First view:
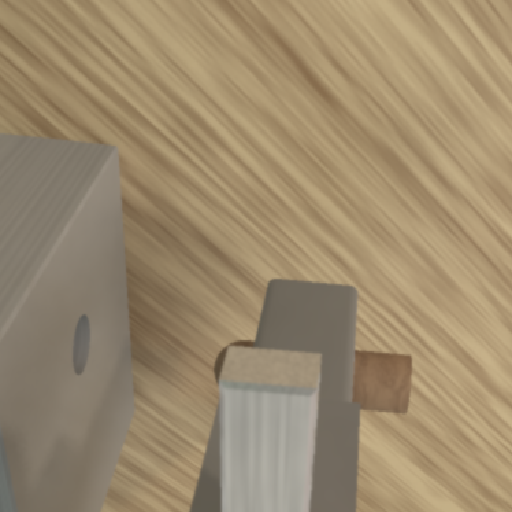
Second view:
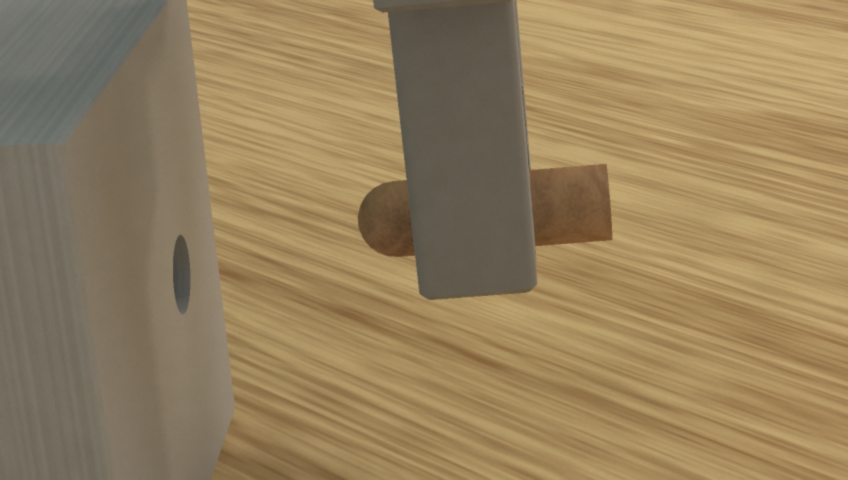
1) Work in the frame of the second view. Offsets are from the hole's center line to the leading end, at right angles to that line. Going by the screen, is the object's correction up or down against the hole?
The correction is down on the screen.

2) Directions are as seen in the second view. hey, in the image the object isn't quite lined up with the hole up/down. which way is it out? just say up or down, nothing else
up

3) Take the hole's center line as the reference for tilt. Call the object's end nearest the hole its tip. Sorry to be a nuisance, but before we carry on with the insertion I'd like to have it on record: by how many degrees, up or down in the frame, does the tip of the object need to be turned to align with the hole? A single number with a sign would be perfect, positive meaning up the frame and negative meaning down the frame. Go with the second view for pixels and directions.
+3°

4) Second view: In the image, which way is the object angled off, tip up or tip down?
Tip down
